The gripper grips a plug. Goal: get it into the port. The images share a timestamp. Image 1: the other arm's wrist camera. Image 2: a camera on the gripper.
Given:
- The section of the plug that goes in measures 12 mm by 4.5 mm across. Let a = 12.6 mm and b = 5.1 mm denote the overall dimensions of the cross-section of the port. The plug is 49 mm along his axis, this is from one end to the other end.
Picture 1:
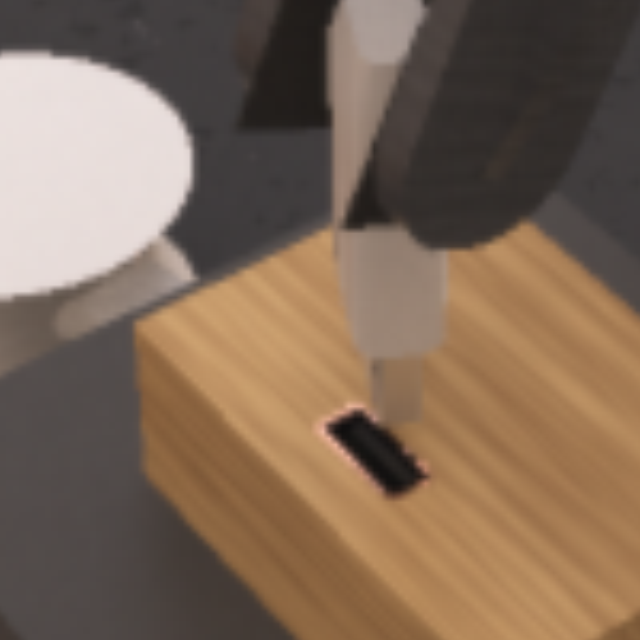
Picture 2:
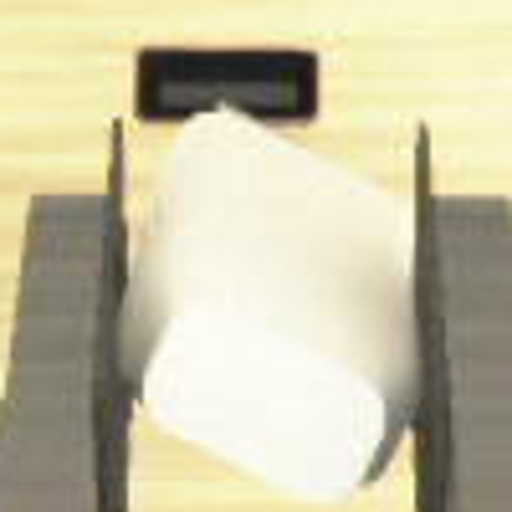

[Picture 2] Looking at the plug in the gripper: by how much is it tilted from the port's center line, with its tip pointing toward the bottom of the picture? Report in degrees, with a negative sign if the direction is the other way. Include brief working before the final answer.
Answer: Tip at [283, 167]
30 mm back along its center line: [272, 296]
If it were straight, that would be at [286, 308]
The difference has a component of 11.8 px toward the top of the picture
At about 16.73 px/mm, that's 11.8 / 16.73 = 0.7 mm
Its rear end leans asin(0.7 / 30) = 1° that way, so its tip points toward the bottom of the picture
Answer: 1
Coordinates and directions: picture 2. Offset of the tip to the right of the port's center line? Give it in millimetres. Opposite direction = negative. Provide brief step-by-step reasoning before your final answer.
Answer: Tip at [283, 167], port at [227, 84]
Gap along the axis ≈ 3.9 mm
Pushed straight in, it lands at [283, 152]
Its miss has a component of 55.9 px to the right
Scale that way ≈ 14.19 px/mm
Offset = 55.9 / 14.19 = 3.9 mm
Answer: 3.9
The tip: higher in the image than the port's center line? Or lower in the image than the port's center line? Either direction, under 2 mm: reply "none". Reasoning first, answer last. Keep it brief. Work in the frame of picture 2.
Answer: Tip at [283, 167], port at [227, 84]
Gap along the axis ≈ 3.9 mm
Pushed straight in, it lands at [283, 152]
Its miss has a component of 67.0 px toward the bottom of the picture
Scale that way ≈ 14.01 px/mm
Offset = 67.0 / 14.01 = 4.8 mm
Answer: Lower
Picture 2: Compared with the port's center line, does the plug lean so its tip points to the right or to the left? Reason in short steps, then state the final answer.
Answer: Tip at [283, 167]
30 mm back along its center line: [272, 296]
If it were straight, that would be at [286, 308]
The difference has a component of 14.0 px to the left
At about 17.0 px/mm, that's 14.0 / 17.0 = 0.8 mm
Its rear end leans asin(0.8 / 30) = 2° that way, so its tip points to the right
Answer: Right
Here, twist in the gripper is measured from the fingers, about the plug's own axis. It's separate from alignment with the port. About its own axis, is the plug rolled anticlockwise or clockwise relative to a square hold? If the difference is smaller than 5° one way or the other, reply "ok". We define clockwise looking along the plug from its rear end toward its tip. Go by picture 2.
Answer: Clockwise
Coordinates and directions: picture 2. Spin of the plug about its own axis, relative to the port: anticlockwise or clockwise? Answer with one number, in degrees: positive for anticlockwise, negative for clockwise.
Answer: -26
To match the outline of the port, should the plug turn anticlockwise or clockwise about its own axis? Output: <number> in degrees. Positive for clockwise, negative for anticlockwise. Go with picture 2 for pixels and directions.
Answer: -26
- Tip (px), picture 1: [389, 383]
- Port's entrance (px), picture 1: [375, 451]
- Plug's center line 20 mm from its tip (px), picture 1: [389, 244]
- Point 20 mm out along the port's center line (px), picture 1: [374, 310]
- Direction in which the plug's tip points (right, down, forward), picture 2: [0.07, -0.03, 1.00]
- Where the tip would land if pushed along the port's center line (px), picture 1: [389, 409]
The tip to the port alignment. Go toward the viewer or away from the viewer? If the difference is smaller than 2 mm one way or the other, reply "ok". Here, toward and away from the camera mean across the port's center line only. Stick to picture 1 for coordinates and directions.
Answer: Toward
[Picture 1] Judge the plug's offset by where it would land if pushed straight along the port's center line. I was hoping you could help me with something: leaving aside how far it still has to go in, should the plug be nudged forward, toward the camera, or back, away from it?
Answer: forward
